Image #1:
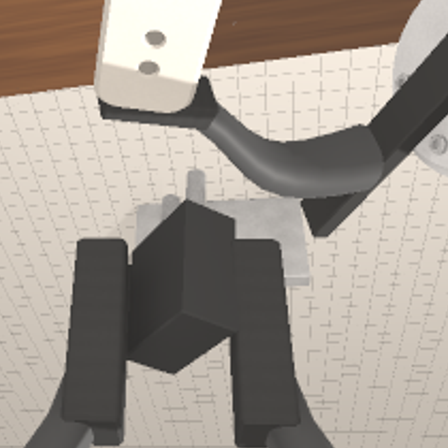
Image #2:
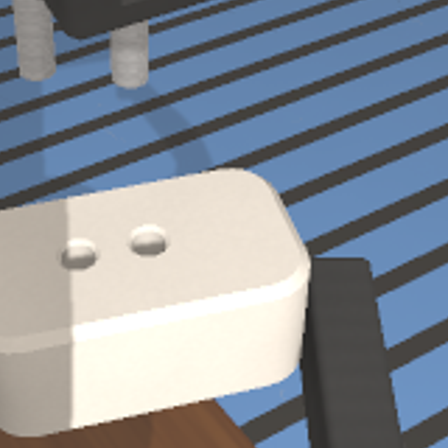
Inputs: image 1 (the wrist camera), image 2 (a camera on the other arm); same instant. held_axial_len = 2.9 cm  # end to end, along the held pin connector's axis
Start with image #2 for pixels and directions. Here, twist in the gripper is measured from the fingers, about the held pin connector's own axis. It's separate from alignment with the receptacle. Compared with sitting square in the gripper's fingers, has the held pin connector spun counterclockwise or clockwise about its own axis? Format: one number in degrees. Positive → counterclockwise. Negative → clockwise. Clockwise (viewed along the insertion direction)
-31
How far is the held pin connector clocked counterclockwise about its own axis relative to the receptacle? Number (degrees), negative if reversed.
-21
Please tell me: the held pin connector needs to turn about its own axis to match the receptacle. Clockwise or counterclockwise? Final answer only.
Counterclockwise
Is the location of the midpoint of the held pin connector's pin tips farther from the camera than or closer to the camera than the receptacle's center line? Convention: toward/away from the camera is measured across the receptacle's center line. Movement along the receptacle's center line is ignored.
Closer
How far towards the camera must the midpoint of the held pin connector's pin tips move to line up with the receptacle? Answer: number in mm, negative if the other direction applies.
-7.3
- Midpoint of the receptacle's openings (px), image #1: (150, 54)
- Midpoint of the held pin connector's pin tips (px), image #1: (183, 187)
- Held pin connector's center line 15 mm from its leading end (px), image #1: (180, 263)
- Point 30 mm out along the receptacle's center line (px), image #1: (144, 178)
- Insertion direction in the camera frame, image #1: [0.06, -0.73, 0.68]
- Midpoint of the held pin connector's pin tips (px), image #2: (83, 74)
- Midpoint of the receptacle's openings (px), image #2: (113, 247)
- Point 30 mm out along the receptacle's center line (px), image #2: (93, 19)
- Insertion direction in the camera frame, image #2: [0.05, 0.78, 0.62]
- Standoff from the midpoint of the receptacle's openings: 29.3 mm
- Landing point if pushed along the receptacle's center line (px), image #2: (105, 299)
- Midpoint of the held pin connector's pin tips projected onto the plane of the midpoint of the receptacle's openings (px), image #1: (184, 68)
